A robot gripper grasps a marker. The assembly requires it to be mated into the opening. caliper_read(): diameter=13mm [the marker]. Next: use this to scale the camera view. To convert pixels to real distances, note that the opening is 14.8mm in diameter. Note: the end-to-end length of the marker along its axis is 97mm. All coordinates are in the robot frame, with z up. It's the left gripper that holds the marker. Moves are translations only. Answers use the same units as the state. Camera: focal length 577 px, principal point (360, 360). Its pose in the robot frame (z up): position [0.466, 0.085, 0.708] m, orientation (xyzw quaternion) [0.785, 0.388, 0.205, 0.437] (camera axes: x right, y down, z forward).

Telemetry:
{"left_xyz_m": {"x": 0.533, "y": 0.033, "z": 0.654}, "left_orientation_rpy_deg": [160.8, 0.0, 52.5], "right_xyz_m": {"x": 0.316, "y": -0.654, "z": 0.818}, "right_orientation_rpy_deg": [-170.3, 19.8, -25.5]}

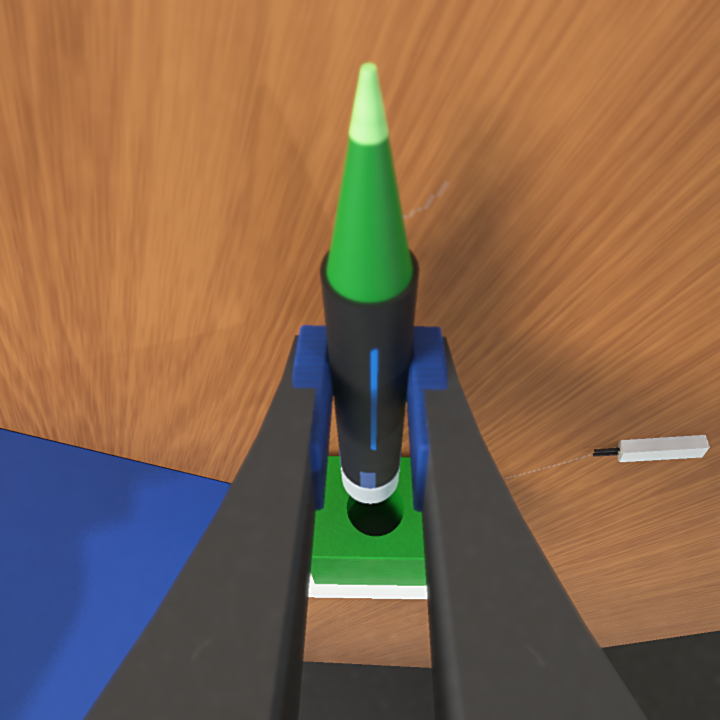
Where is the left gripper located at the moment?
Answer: {"x": 0.533, "y": 0.033, "z": 0.654}
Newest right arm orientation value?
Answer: [-170.3, 19.8, -25.5]
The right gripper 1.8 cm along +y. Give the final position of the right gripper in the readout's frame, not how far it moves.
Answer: {"x": 0.316, "y": -0.636, "z": 0.818}
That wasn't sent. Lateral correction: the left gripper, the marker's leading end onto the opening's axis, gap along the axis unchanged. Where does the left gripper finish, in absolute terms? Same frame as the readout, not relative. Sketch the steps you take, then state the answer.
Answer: Now at {"x": 0.533, "y": 0.033, "z": 0.654}
Move by {"x": 0.001, "y": 0.001, "z": 0.001}
x: 0.533 + 0.001 = 0.534
y: 0.033 + 0.001 = 0.034
z: 0.654 + 0.001 = 0.655
Answer: {"x": 0.534, "y": 0.034, "z": 0.655}
